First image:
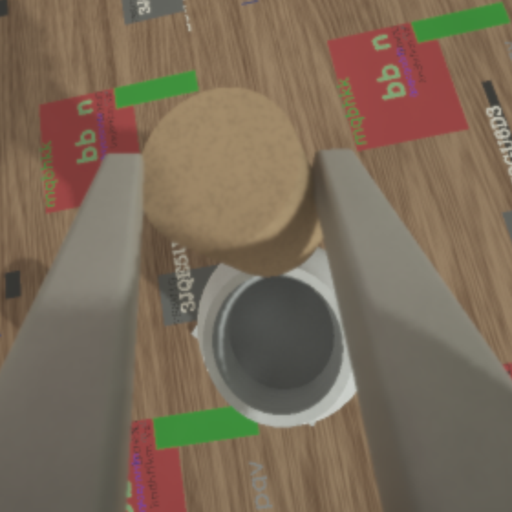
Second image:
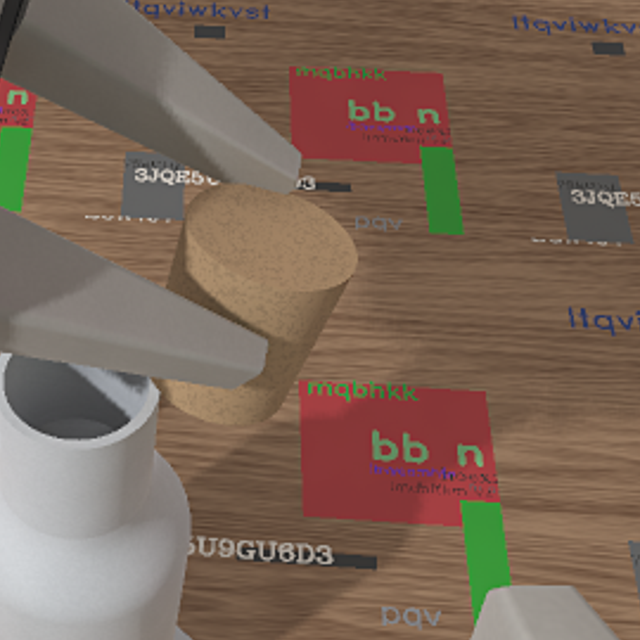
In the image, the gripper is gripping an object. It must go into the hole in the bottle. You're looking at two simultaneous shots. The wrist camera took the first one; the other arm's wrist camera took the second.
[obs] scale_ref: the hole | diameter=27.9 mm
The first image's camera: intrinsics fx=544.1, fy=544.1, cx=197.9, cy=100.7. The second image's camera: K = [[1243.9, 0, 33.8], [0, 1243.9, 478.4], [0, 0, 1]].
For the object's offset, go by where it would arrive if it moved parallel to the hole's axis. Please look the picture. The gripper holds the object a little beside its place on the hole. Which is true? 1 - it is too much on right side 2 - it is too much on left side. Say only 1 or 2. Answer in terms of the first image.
2

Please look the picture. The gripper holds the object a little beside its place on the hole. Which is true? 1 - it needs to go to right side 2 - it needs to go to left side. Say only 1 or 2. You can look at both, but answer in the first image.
1

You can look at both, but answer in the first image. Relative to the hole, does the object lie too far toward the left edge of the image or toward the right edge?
It lies too far toward the left edge.

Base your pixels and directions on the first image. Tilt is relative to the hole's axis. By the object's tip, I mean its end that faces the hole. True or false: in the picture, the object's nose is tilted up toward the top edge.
False

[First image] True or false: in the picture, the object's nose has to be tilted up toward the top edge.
True

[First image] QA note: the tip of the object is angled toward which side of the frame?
Right

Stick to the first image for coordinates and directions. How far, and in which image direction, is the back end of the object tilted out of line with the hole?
13° to the left

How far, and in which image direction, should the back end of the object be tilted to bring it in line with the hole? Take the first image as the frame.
13° to the right

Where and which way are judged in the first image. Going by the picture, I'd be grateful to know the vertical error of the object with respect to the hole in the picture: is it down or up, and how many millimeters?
Up, 26 mm
